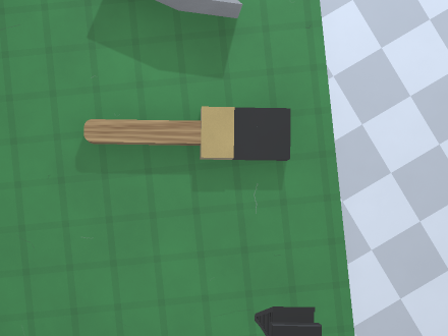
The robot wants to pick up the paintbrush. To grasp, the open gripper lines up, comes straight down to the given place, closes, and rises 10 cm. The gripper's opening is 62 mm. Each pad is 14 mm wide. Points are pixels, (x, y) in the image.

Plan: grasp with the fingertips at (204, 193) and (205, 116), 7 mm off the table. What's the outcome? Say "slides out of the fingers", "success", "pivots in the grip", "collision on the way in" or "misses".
collision on the way in
